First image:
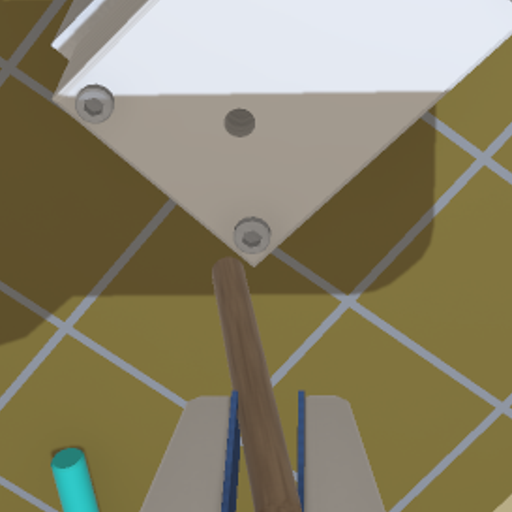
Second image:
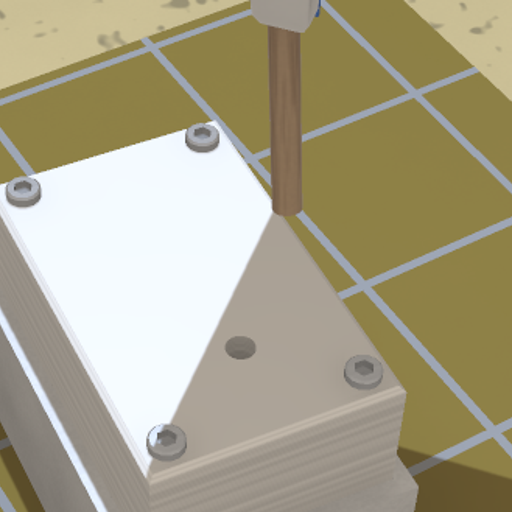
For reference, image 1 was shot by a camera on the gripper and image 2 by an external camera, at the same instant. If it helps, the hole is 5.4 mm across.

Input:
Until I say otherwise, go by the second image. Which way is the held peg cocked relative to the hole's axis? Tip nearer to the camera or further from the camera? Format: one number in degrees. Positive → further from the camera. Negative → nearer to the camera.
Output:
-11
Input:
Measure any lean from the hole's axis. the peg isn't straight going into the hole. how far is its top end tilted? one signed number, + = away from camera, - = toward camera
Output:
+11°
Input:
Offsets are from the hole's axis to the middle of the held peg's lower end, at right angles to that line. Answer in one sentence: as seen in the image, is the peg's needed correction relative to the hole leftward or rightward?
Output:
Its needed correction is leftward.
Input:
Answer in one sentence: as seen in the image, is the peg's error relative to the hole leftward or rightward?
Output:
Its error is rightward.
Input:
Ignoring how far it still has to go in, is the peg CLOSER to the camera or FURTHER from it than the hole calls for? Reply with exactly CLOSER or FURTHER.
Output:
CLOSER
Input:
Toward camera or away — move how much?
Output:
2 mm away from the camera.
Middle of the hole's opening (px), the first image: [239, 122]
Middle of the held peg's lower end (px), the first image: [227, 272]
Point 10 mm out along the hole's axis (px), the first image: [236, 150]
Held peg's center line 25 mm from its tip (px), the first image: [246, 360]
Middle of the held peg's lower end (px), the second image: [287, 207]
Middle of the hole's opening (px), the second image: [240, 347]
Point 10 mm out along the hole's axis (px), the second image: [242, 308]
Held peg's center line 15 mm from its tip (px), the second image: [285, 123]
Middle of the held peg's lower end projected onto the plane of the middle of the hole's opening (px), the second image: [276, 358]
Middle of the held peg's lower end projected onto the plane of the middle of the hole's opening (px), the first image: [240, 156]
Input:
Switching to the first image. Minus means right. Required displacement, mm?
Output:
1 mm
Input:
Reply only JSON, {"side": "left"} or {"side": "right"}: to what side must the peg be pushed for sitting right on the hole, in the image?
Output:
{"side": "left"}
